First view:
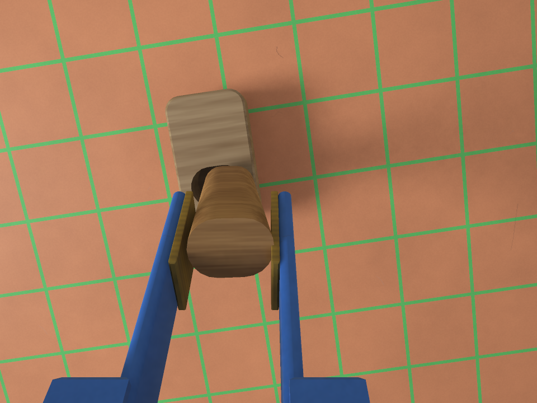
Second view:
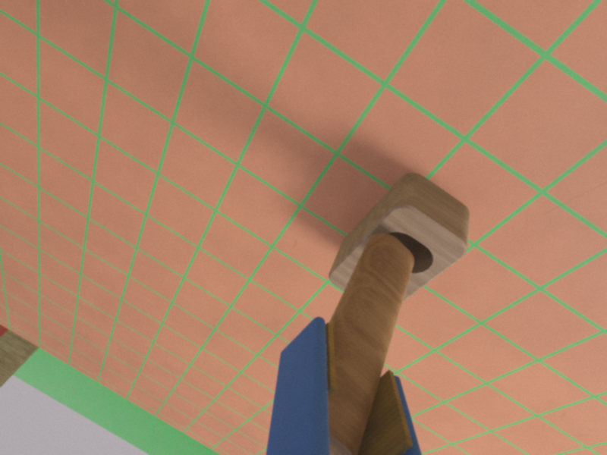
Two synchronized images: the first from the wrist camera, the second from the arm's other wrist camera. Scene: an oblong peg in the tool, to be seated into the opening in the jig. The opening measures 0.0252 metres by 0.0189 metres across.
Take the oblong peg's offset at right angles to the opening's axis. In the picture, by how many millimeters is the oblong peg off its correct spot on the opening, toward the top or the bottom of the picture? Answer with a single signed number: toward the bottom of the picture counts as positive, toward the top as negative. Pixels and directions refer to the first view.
-2.0 mm
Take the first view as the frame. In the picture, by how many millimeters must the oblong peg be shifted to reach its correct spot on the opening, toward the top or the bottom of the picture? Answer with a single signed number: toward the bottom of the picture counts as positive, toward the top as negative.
+2.0 mm
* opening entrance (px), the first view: [218, 186]
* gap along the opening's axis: 4.4 mm
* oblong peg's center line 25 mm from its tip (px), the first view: [229, 194]
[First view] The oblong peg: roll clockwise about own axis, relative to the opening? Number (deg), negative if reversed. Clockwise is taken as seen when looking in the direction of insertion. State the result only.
8.1
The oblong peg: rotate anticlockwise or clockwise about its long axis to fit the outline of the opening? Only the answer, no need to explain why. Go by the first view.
anticlockwise
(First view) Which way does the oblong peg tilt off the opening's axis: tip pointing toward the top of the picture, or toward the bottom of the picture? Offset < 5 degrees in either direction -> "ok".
ok
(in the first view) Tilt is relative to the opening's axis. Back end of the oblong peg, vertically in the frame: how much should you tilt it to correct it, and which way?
2.8°, up
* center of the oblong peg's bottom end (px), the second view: [389, 253]
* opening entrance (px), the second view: [404, 253]
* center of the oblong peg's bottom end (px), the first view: [229, 183]
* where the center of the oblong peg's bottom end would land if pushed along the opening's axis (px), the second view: [391, 247]
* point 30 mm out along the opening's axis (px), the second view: [392, 304]
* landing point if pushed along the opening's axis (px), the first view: [230, 181]
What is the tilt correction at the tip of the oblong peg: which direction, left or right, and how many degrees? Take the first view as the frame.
Right, 5.4°
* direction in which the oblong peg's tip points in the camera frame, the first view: [-0.09, -0.23, 0.97]
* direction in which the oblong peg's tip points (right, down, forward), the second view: [0.38, -0.52, 0.77]
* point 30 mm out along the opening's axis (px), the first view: [209, 197]
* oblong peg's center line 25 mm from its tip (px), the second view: [375, 291]
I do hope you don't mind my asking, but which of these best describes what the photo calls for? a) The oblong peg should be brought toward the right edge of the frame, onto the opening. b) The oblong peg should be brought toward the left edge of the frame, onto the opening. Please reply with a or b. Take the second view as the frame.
a
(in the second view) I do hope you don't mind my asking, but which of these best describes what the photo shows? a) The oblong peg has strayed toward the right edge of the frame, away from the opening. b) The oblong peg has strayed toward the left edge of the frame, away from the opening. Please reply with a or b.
b
